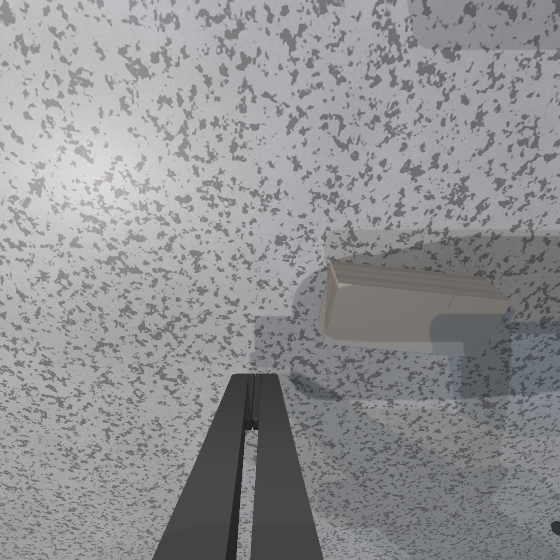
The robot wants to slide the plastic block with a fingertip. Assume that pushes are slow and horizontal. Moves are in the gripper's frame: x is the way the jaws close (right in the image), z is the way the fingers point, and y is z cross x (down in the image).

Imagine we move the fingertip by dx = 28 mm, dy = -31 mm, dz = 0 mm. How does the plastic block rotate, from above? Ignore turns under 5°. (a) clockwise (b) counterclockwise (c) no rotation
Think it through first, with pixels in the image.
The push goes from (255, 378) to (349, 301).
In the image, it goes mostly right.
The center of mass is at (405, 309).
The push's line passes above the center of mass.
Pushing right, above the center of mass, turns it clockwise.
Answer: a

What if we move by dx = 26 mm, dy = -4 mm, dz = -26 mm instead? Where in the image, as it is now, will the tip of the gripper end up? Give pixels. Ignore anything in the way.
(348, 443)
